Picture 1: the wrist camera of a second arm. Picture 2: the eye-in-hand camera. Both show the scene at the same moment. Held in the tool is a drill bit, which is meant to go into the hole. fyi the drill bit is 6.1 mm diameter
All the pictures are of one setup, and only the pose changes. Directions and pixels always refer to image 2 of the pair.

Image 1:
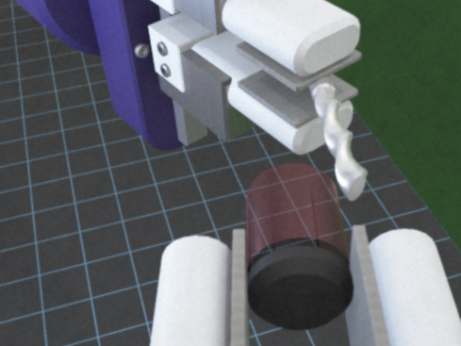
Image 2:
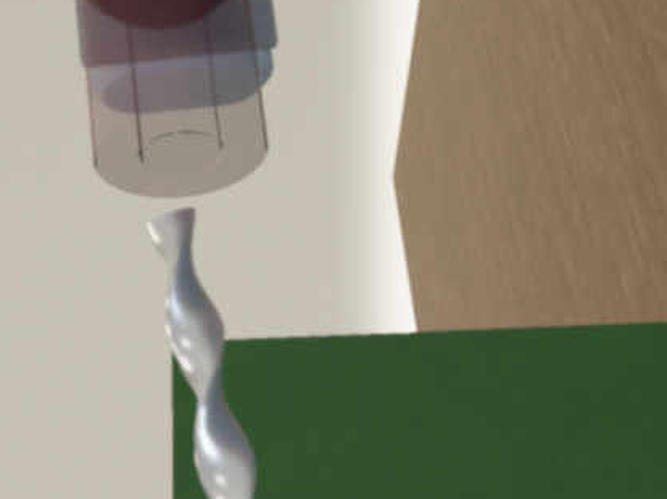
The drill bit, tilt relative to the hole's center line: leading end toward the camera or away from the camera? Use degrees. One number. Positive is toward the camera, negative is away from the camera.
-3
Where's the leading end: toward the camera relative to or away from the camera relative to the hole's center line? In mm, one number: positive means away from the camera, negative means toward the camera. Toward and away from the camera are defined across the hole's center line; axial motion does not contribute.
12
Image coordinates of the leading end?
(170, 218)

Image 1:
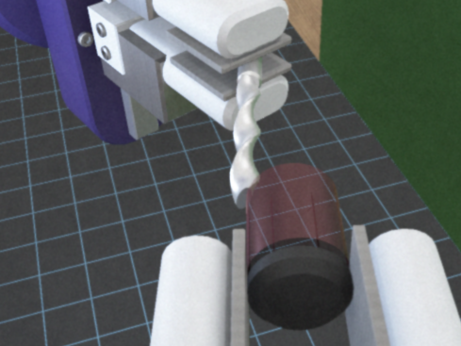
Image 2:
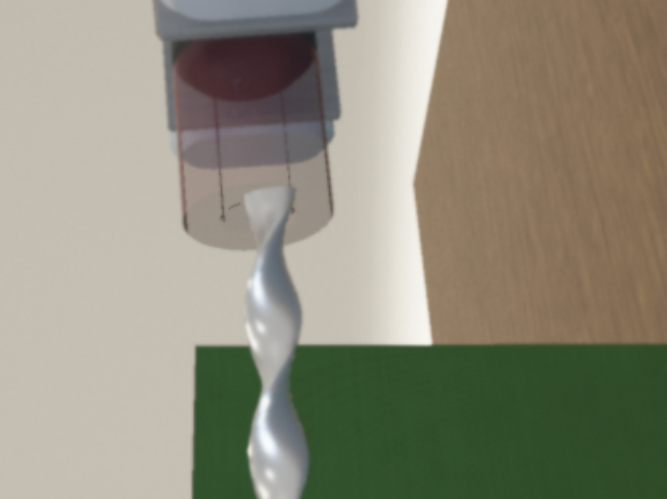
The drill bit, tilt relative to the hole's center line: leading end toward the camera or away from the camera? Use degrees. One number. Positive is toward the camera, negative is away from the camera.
2
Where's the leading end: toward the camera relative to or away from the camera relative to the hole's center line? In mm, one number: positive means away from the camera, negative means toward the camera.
-9
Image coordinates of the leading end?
(268, 193)

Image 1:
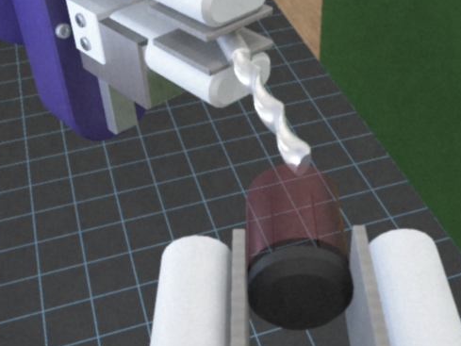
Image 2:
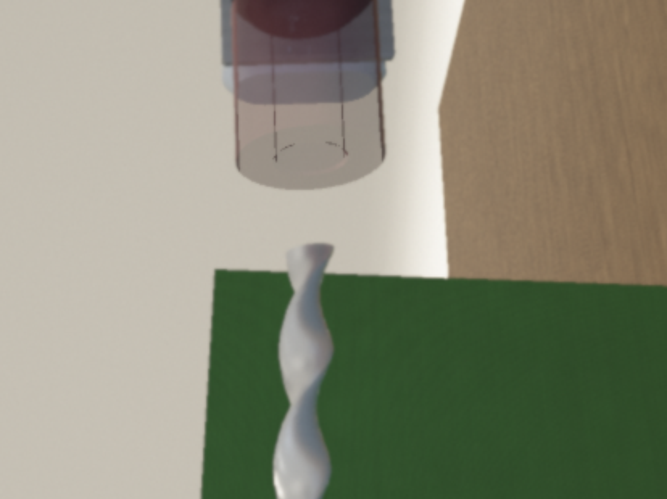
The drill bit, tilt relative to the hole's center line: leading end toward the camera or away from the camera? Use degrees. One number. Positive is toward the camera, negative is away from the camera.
-18
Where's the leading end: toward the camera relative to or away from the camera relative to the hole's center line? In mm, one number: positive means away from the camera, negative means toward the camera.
3
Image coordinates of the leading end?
(309, 251)

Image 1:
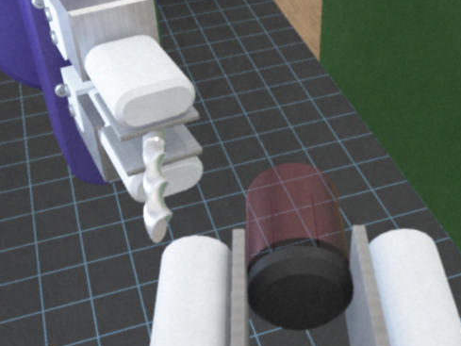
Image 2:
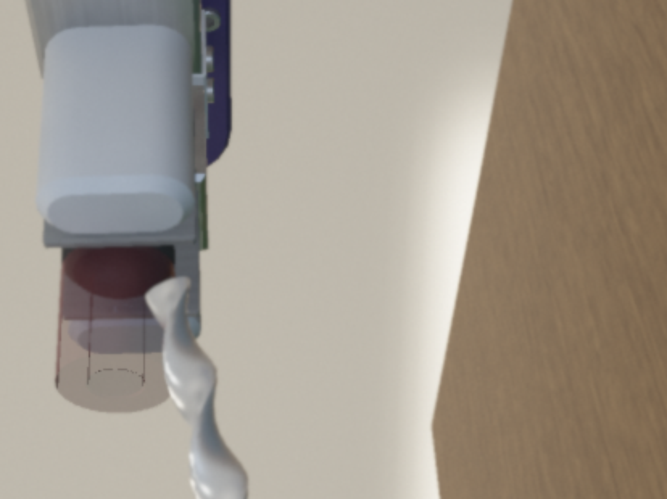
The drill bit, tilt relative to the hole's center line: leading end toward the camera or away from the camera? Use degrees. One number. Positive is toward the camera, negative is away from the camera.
-10
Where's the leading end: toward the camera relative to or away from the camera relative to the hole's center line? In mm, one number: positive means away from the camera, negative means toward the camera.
-28
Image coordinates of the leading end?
(167, 288)
